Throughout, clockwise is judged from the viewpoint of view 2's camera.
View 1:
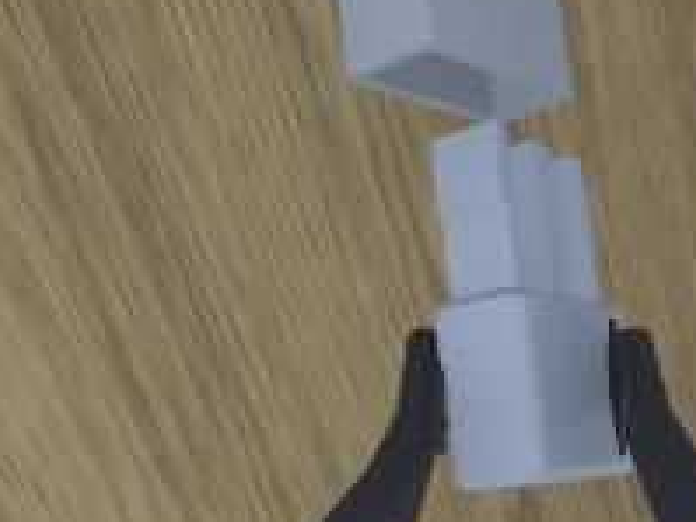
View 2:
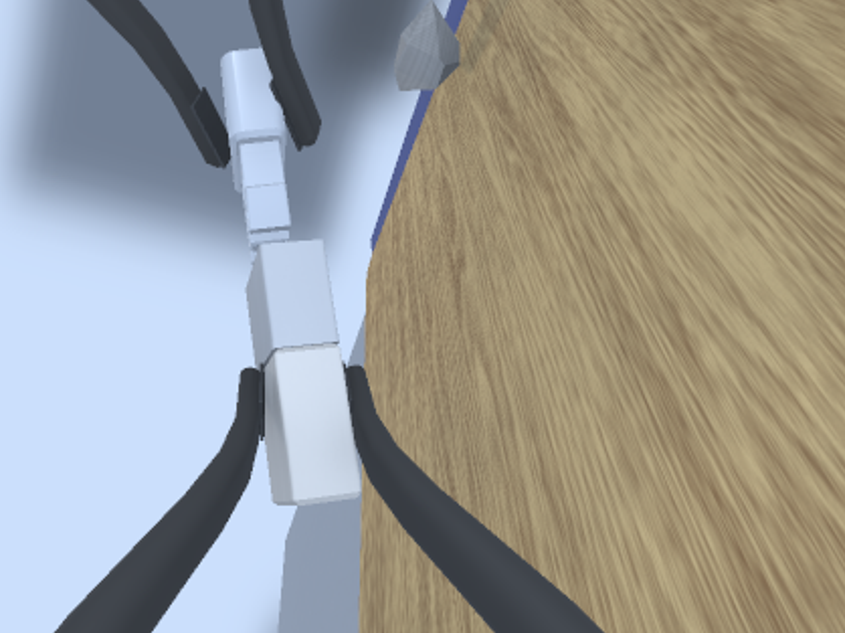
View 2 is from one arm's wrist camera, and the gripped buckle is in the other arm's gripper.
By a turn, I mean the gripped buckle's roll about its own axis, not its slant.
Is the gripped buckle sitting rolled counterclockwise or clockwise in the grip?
clockwise

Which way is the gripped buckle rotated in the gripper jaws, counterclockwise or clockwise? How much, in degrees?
clockwise, 29°
